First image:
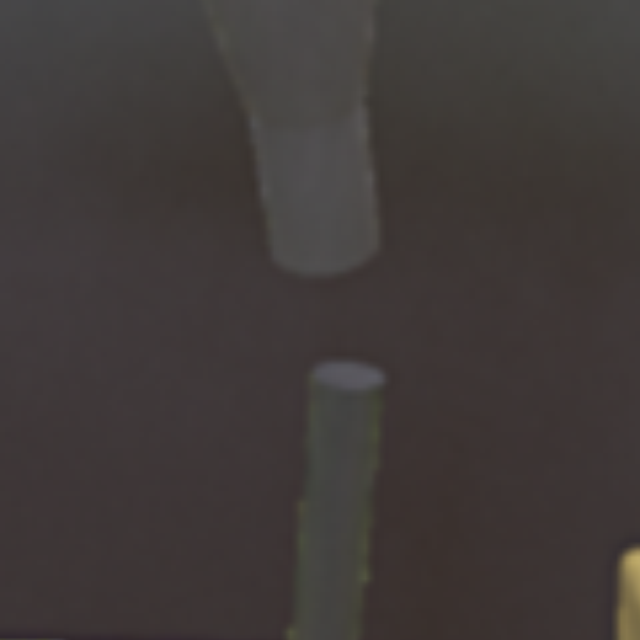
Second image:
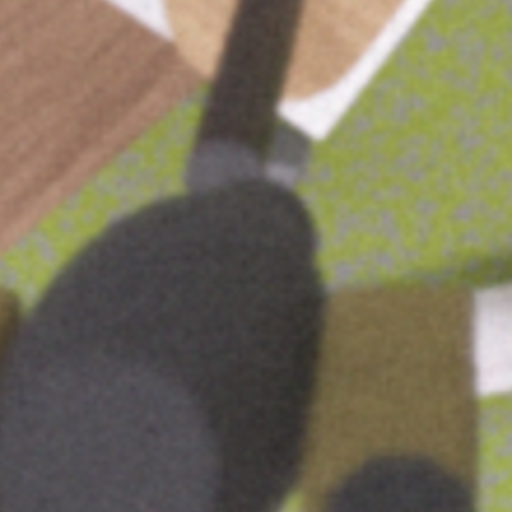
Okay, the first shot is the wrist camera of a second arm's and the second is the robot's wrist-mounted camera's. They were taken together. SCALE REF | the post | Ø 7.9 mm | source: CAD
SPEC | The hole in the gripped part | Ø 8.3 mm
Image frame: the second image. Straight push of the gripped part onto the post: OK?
Not yet. Tilt the gripped part's tail end 4° right and 18° to the far side, pivoting on its leading end. Move the gripped part 4.0 mm left and 1.4 mm to the far side. Then push it straight on.
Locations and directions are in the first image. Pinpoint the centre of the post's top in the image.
(348, 375)
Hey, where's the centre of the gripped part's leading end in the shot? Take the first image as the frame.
(325, 247)
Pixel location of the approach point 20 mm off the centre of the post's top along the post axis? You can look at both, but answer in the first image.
(363, 204)
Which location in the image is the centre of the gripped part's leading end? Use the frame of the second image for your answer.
(251, 243)
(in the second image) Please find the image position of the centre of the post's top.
(223, 178)
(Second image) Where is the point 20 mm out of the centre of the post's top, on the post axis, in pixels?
(197, 277)
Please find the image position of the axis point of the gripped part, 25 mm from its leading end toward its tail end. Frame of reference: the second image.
(220, 291)
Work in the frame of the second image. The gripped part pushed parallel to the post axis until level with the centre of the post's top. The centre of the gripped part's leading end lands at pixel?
(267, 175)
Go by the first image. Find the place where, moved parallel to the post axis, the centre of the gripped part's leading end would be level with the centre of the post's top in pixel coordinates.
(316, 365)
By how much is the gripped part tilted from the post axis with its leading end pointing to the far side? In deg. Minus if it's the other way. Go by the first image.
15
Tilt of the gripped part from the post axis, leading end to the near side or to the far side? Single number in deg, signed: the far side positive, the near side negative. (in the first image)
15
